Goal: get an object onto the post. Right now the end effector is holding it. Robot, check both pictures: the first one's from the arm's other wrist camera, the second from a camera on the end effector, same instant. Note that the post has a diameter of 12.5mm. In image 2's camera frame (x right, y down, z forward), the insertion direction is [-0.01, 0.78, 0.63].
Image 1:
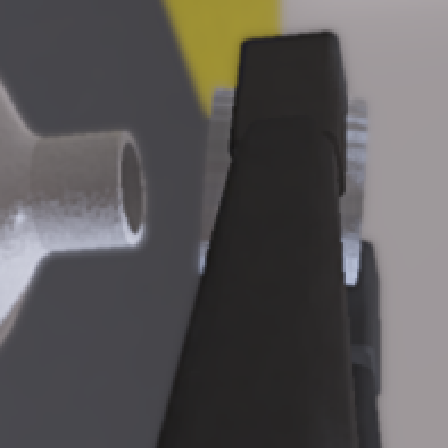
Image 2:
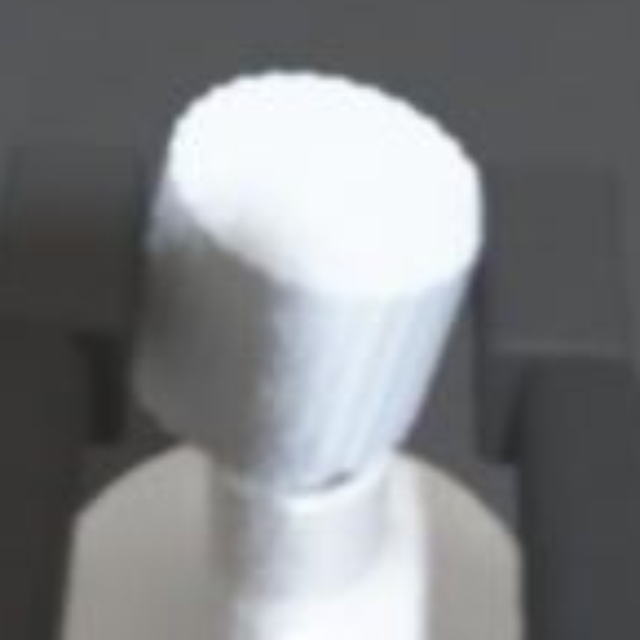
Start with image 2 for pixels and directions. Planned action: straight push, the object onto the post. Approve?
No. Swing the object's rear end 12 degrees left, pivoting on its leading end. Move the object 2.0 mm right and 2.0 mm to the far side. Then push it straight on.
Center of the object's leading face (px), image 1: (208, 180)
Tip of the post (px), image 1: (132, 187)
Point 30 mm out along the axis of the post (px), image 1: (409, 165)
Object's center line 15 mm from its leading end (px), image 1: (350, 190)
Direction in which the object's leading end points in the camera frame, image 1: [-1.00, -0.07, 0.01]
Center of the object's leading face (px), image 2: (270, 362)
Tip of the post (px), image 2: (298, 436)
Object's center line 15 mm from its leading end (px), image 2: (325, 194)
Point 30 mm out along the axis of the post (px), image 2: (313, 92)
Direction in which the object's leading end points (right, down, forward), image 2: [-0.22, 0.75, 0.62]
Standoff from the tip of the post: 8.9 mm
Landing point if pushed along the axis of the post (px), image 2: (267, 457)
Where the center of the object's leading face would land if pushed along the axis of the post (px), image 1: (125, 186)
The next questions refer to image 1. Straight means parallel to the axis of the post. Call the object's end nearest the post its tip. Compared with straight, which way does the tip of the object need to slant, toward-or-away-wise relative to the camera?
Away from the camera
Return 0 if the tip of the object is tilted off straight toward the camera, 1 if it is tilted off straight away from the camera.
0
